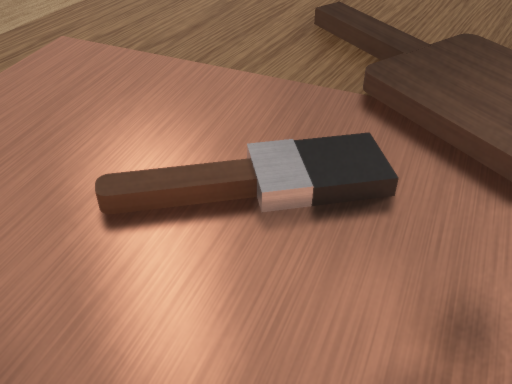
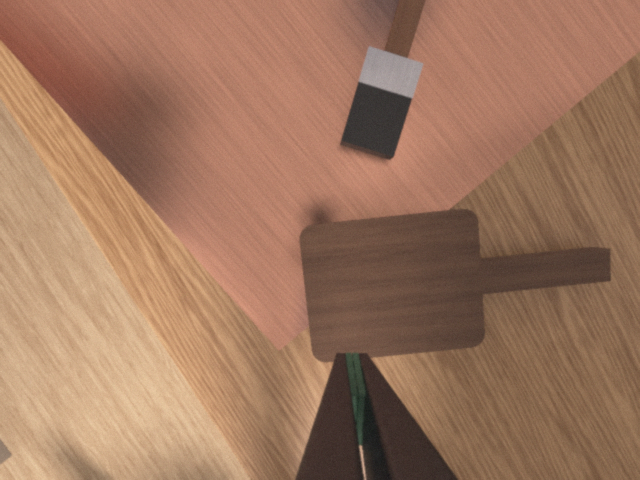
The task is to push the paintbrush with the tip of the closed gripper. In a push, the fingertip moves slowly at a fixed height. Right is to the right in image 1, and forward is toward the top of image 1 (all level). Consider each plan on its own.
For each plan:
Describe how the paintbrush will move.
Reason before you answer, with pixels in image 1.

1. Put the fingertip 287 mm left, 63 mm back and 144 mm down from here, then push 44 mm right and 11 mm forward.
Center of mass: (267, 175)
Path: (14, 211) to (110, 198)
Looking along the push, its line passes 1 mm left of the center of mass.
That leaves almost no lever to turn it.
Answer: It slides along with almost no turn.

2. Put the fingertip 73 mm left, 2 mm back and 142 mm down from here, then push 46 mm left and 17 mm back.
Center of mass: (267, 175)
Path: (425, 139) to (348, 156)
Looking along the push, its line passes 2 mm left of the center of mass.
That leaves almost no lever to turn it.
Answer: It slides along with almost no turn.

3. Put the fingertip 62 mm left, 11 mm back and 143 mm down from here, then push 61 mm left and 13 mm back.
Center of mass: (267, 175)
Path: (448, 150) to (342, 164)
The line of the push goes through the center of mass.
That leaves almost no lever to turn it.
Answer: It slides along with almost no turn.
